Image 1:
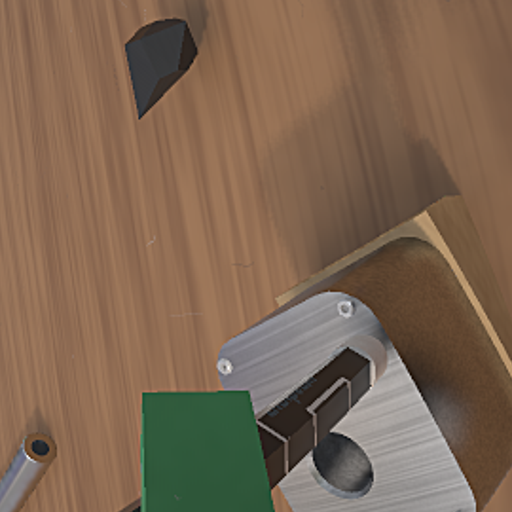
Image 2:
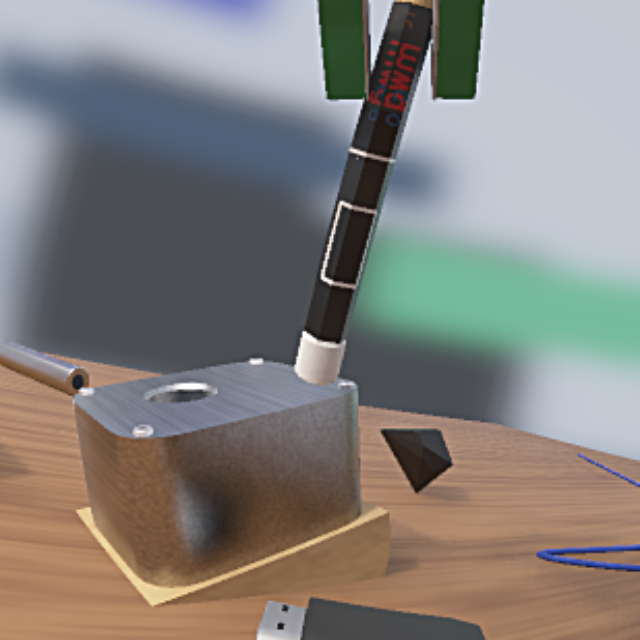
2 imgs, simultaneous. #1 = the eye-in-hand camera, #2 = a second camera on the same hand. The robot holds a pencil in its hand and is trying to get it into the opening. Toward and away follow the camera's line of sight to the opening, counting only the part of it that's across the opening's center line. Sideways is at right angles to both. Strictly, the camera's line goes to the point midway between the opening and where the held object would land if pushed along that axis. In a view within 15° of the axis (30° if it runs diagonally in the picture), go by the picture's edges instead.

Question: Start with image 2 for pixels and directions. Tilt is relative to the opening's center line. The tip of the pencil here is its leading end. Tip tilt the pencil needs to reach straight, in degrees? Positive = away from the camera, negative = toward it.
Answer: -15°

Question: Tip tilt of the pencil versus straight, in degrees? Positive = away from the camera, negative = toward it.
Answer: +15°

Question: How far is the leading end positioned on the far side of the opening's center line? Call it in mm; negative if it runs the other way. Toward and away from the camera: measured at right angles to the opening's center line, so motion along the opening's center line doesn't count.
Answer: -12.3

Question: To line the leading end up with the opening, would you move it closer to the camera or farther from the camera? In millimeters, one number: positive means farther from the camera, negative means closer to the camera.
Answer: 12.3

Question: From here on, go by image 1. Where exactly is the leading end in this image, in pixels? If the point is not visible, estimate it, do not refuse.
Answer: (364, 358)

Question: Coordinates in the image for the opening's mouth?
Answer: (338, 465)

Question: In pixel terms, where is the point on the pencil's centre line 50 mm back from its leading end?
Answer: (269, 444)

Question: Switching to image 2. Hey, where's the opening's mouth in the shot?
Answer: (180, 392)

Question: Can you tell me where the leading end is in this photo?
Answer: (315, 376)

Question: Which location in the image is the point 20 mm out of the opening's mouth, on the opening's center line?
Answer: (174, 316)

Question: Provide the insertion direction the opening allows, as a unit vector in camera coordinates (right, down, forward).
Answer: [0.00, 0.99, 0.17]

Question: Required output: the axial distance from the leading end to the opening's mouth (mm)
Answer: 5.0 mm

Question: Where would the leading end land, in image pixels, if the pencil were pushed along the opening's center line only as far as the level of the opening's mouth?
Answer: (316, 396)

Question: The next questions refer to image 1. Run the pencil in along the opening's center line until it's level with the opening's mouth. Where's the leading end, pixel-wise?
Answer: (376, 347)

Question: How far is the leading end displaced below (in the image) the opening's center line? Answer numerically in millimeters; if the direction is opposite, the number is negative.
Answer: -14.0

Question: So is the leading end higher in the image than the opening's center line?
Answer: yes
